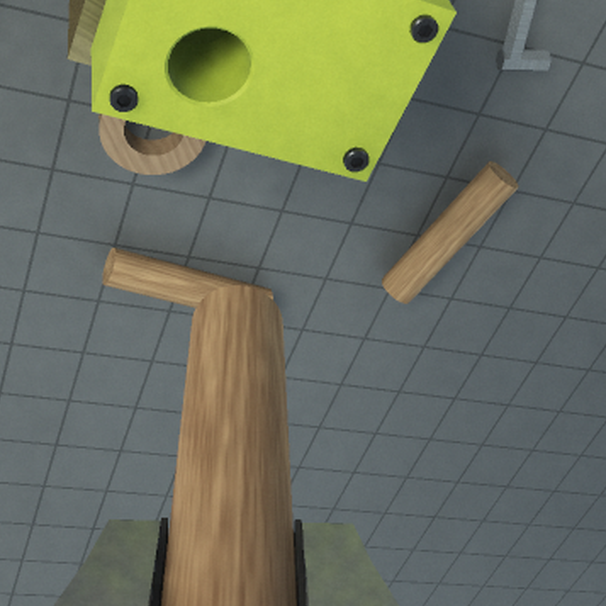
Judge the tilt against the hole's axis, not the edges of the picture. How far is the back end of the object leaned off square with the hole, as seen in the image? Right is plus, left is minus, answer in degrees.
-6°
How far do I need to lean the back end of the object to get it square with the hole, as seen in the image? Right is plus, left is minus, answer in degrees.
6°
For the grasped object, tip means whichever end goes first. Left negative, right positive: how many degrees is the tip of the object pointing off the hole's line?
6°
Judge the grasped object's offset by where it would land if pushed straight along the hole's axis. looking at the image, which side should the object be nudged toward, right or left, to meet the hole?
right
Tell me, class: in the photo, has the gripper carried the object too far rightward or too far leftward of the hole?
It has carried it too far leftward.
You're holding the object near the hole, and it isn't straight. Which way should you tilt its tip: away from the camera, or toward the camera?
toward
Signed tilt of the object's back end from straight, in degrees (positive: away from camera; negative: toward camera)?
-13°
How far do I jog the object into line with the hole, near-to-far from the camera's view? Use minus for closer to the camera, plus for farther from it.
-8.1 mm
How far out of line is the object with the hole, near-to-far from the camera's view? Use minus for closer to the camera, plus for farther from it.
+8.1 mm
